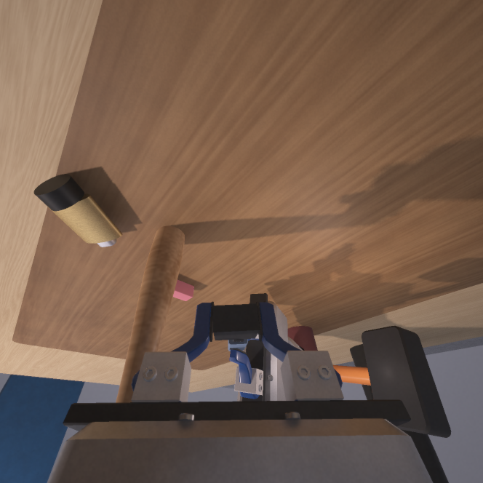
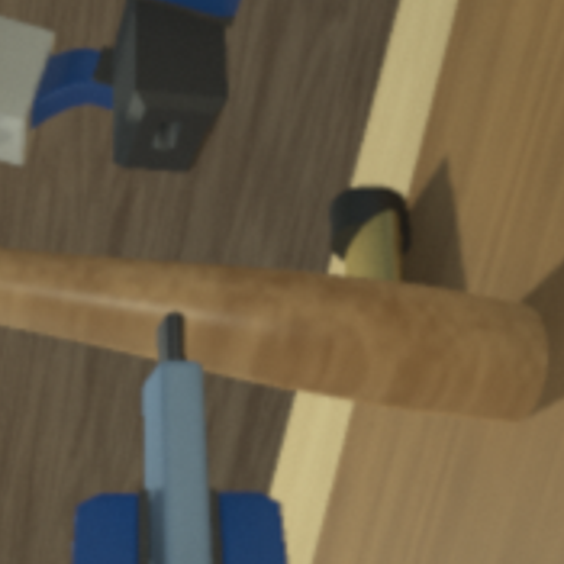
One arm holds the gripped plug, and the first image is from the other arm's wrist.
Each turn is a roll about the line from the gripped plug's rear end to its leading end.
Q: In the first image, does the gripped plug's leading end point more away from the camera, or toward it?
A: toward
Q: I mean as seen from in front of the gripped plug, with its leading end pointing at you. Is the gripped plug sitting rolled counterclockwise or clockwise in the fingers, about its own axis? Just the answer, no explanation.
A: counterclockwise
